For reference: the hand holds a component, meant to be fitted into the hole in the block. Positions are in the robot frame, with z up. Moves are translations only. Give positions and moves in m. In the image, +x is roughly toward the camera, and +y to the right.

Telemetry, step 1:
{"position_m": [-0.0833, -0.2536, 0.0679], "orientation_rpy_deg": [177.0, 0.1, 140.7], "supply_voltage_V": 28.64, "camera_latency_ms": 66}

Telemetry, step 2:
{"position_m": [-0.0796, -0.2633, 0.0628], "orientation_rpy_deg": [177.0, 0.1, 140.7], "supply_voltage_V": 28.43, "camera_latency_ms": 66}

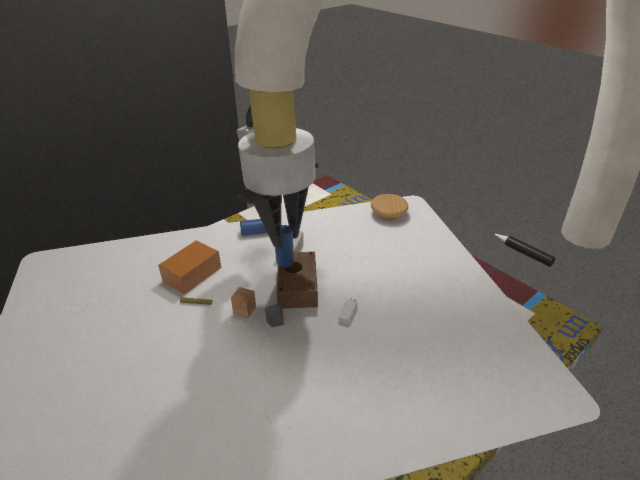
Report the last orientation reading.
[177.0, 0.1, 140.7]
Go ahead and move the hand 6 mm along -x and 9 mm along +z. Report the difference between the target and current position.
[-0.0060, 0.0000, 0.0090]
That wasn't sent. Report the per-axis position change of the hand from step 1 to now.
[0.0037, -0.0097, -0.0051]
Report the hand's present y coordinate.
-0.2633
